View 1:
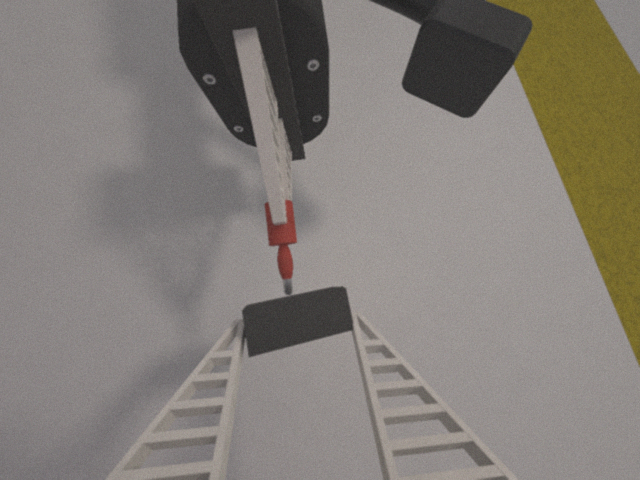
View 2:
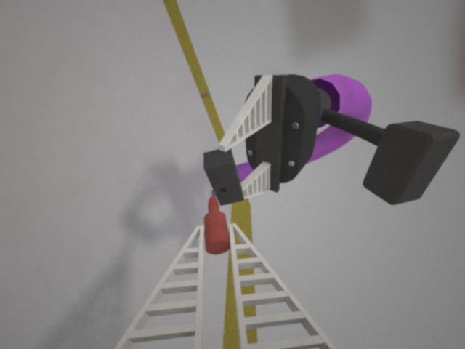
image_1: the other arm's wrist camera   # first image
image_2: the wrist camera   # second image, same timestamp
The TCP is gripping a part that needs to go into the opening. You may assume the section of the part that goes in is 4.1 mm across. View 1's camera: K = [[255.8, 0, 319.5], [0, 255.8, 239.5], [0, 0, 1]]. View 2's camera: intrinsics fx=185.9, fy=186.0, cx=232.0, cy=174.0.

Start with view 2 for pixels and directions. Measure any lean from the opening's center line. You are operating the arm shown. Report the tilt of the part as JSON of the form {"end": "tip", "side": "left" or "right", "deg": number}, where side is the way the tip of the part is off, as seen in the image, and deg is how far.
{"end": "tip", "side": "left", "deg": 3}
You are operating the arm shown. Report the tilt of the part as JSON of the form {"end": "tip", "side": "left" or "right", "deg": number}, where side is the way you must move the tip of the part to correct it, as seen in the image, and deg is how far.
{"end": "tip", "side": "right", "deg": 3}
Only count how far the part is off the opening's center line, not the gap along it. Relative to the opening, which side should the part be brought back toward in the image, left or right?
Right
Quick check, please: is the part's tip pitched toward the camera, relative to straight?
No
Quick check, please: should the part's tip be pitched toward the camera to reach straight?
Yes
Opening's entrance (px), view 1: (285, 296)
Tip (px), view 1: (288, 294)
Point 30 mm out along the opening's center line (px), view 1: (273, 223)
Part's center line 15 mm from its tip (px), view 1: (284, 259)
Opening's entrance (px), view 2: (222, 190)
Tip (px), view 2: (211, 191)
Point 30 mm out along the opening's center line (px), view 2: (227, 231)
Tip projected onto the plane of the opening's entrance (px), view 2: (211, 191)
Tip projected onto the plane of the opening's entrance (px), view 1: (289, 295)
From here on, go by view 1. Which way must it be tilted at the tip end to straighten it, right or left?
right
